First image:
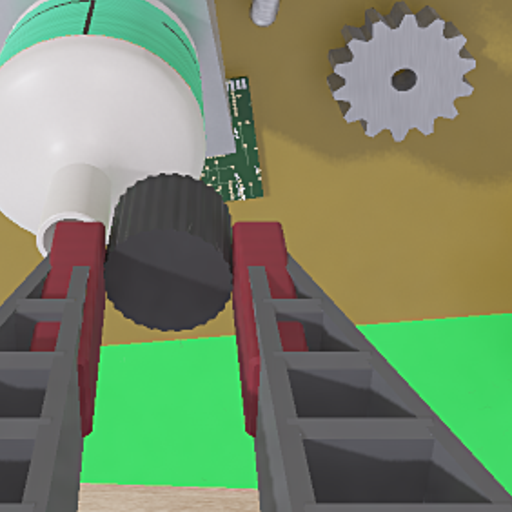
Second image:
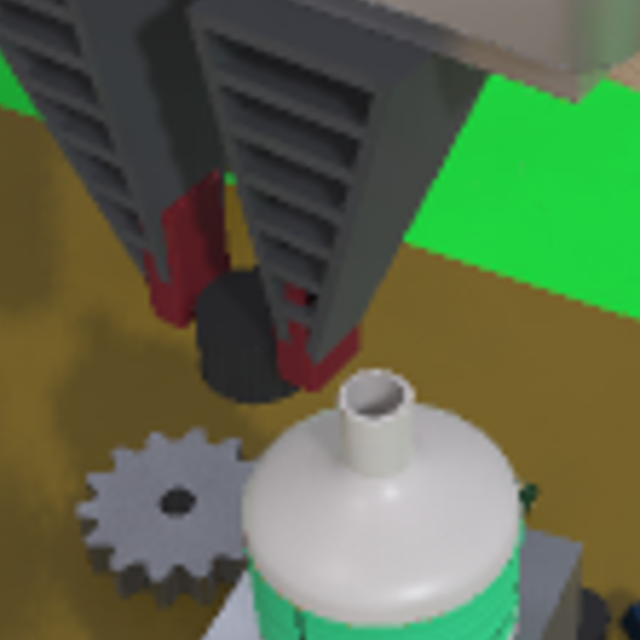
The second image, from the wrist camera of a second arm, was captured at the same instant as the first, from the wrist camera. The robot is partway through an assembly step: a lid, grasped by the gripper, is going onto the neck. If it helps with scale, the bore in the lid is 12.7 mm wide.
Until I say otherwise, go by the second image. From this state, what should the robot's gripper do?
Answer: Tilt the lid's back end 2.8° left and 2.3° away from the camera, pivoting on its leading end. Shift the lid 16.7 mm right and 4.2 mm toward the camera. Then slide it straight on.
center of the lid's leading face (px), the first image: (172, 222)
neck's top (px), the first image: (71, 241)
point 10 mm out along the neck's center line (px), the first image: (62, 292)
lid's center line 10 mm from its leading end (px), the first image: (167, 274)
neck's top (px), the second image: (374, 395)
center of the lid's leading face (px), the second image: (257, 362)
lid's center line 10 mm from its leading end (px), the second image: (254, 313)
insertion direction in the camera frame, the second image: [0.00, 0.79, 0.62]
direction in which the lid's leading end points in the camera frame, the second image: [-0.05, 0.77, 0.64]
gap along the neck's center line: 4.6 mm
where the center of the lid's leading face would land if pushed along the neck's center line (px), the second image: (259, 384)
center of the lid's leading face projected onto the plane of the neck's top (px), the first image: (172, 201)

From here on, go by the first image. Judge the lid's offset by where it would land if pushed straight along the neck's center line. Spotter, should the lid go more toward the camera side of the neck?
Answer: No

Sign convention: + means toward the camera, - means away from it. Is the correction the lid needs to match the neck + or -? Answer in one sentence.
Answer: The correction is -.

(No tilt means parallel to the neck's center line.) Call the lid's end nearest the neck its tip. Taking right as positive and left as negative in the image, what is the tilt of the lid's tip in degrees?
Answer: 3.6°
